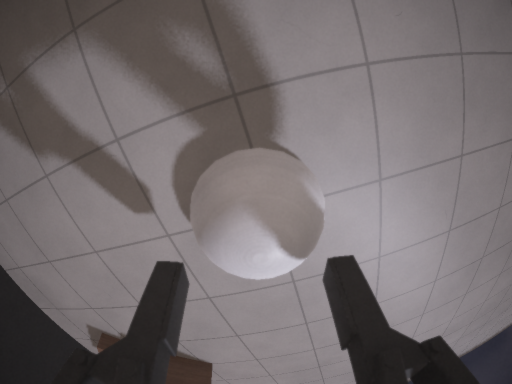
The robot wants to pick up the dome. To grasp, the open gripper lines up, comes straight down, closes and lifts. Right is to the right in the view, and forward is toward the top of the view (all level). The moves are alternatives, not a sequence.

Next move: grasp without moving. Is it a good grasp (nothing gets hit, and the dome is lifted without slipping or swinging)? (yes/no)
no

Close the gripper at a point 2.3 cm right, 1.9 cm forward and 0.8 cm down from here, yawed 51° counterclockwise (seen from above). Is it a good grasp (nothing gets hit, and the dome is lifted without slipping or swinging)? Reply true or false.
false

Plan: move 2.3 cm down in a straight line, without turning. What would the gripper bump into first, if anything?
The dome
